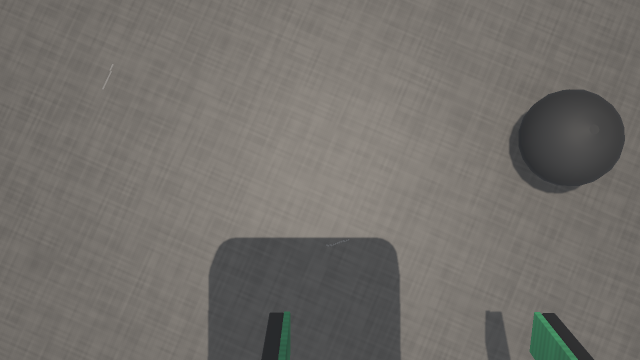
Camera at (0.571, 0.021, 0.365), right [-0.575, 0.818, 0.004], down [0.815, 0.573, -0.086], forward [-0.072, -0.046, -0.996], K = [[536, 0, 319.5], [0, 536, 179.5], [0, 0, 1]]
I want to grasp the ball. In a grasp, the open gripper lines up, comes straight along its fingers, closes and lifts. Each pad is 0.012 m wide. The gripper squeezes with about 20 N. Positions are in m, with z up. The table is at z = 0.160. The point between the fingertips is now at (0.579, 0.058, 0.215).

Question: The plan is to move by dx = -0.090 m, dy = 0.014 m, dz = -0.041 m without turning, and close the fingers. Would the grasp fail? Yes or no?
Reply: No

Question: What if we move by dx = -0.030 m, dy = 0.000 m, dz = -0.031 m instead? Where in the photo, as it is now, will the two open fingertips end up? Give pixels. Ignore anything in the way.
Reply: (347, 237) and (543, 237)
